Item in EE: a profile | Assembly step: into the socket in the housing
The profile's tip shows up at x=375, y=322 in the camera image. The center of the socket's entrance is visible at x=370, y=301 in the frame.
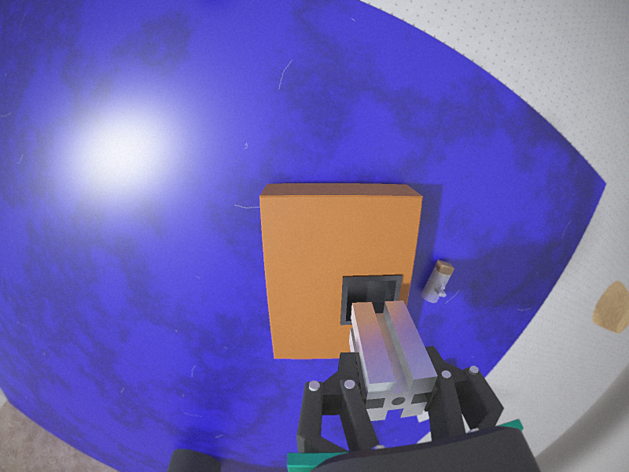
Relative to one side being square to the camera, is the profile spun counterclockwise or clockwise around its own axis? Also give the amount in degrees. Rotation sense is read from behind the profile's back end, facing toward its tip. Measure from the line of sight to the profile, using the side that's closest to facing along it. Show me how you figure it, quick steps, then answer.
Across its tip, its midline runs from x=350, y=323 to x=399, y=320
Square to the camera, that would run from x=351, y=329 to x=399, y=314
So it's rolled about 19° clockwise
So: clockwise, 19°

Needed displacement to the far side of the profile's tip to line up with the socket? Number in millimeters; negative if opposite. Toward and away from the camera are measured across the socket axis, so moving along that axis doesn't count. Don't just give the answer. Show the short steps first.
Tip at x=375, y=322, socket at x=370, y=301
Gap along the axis ≈ 16.6 mm
Pushed straight in, it lands at x=370, y=306
Its miss has a component of 4.3 px to the far side
Scale that way ≈ 1.23 px/mm
Offset = 4.3 / 1.23 = 3.5 mm
So: -3.5

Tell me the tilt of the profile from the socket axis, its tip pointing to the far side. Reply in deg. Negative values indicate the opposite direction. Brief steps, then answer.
Tip at x=375, y=322
50 mm back along its center line: x=394, y=386
If it were straight, that would be at x=394, y=386
The difference has a component of 0.0 px to the near side
At about 1.2 px/mm, that's 0.0 / 1.2 = 0.0 mm
Its back end leans asin(0.0 / 50) = 0° that way
So: 0

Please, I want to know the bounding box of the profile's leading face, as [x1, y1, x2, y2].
[349, 300, 403, 341]

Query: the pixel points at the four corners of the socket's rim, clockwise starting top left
x=348, y=281, x=396, y=280, x=390, y=319, x=345, y=321

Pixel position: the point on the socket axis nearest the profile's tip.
x=375, y=317
